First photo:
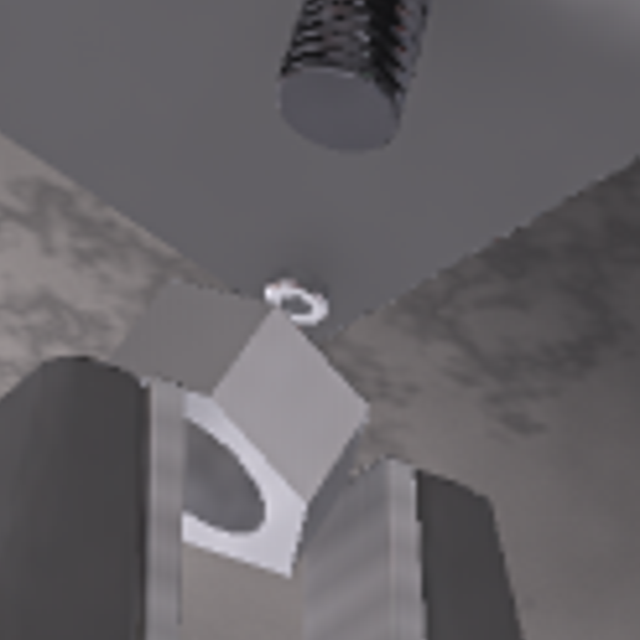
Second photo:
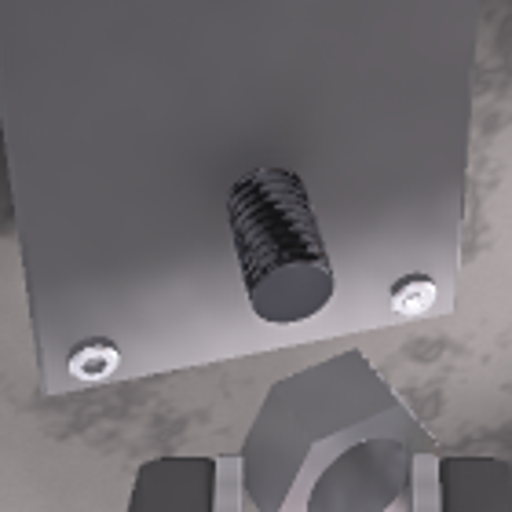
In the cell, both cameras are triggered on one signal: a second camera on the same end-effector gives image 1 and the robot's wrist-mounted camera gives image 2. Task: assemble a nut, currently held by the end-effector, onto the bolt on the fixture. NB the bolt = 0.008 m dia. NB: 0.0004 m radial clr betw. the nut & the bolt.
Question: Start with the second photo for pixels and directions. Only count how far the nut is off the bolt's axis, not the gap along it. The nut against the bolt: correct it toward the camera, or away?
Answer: away
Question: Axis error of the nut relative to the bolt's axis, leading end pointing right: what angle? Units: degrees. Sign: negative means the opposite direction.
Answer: -16.2
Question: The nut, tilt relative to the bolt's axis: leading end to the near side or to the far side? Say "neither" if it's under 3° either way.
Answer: far side
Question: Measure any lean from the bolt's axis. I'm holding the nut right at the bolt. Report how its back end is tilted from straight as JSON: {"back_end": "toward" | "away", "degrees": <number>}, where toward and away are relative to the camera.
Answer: {"back_end": "toward", "degrees": 4.9}
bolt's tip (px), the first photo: (335, 112)
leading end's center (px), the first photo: (263, 374)
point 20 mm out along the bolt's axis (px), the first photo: (246, 412)
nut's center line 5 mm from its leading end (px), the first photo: (213, 445)
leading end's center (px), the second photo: (314, 425)
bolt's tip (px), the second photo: (293, 294)
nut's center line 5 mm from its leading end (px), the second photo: (346, 470)
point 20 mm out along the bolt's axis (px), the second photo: (351, 495)
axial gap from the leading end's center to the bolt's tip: 15.6 mm
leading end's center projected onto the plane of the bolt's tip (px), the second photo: (272, 274)
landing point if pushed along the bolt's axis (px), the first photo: (329, 149)
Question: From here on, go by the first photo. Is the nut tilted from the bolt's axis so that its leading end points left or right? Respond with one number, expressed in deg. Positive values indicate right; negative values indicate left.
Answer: +16.9
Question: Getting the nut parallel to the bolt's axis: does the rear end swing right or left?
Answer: right
